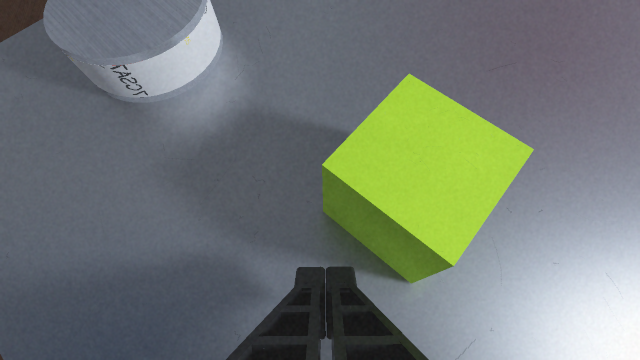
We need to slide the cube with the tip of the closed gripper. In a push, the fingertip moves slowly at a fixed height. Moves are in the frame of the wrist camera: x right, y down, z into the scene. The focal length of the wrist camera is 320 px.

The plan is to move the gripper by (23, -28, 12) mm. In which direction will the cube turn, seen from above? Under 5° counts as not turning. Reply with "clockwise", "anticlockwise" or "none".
none
